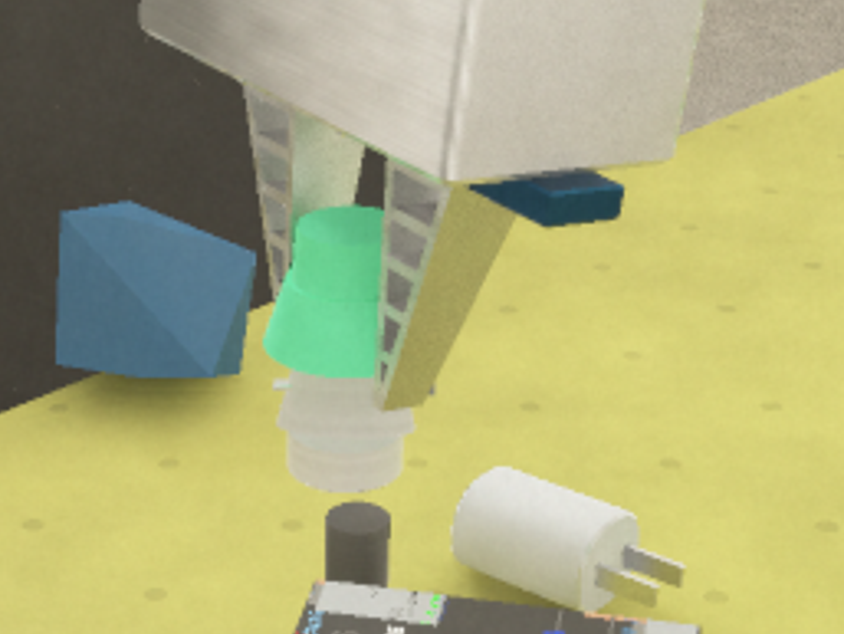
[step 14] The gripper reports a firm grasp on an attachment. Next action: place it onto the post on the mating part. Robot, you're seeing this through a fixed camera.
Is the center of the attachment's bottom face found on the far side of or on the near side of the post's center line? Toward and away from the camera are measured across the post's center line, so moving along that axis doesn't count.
Far side
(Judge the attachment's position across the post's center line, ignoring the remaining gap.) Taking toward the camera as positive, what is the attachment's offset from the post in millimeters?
-5 mm
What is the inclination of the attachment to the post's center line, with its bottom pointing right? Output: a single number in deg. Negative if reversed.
0
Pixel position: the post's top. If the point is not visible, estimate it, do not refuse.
(358, 517)
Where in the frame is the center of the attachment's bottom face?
(344, 466)
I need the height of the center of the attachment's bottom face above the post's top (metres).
0.009 m
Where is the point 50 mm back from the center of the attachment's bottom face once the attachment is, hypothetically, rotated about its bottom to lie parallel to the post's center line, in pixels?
(350, 230)
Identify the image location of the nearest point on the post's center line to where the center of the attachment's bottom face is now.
(359, 477)
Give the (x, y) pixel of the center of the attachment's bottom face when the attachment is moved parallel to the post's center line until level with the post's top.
(343, 505)
